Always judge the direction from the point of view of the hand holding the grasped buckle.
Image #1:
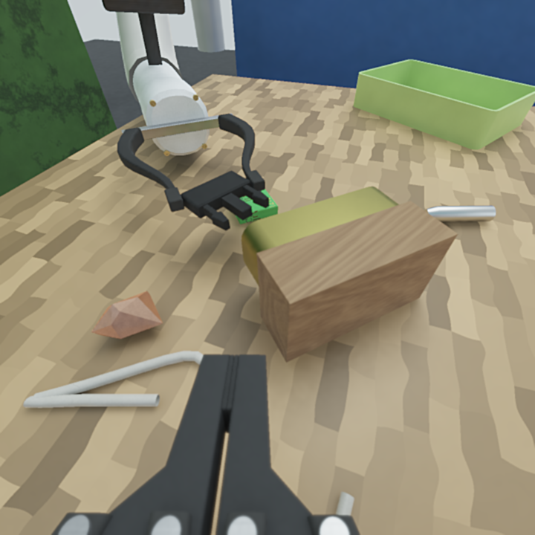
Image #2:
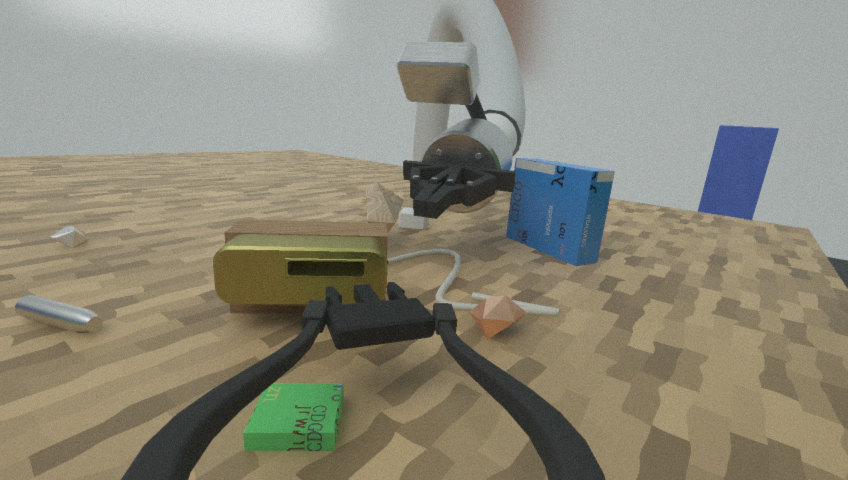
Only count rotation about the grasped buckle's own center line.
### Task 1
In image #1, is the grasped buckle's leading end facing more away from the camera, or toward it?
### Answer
toward
